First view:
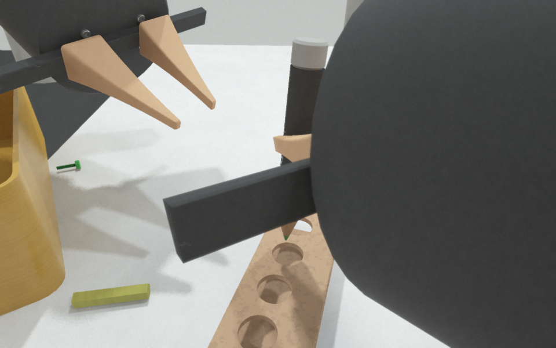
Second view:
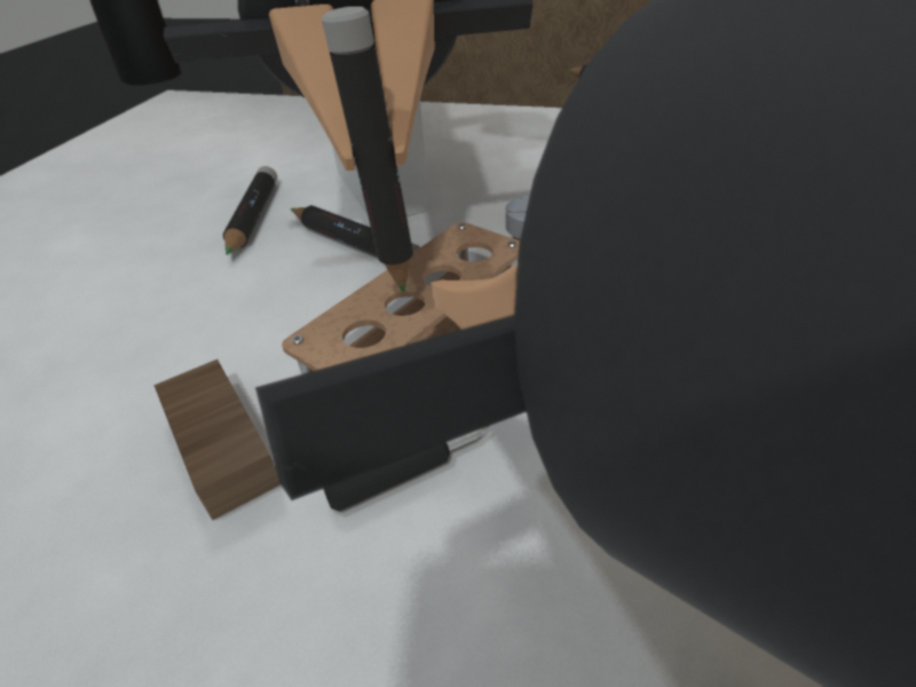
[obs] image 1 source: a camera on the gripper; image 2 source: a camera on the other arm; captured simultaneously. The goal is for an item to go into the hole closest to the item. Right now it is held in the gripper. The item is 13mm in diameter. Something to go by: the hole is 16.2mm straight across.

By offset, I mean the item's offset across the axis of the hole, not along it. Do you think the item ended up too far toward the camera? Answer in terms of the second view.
Yes
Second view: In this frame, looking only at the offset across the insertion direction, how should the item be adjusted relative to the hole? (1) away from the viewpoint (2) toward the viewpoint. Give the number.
1
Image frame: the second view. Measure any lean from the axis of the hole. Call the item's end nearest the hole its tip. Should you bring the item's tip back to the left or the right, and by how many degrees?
The left, 3°
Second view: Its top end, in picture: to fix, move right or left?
right
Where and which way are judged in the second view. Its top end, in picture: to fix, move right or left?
right
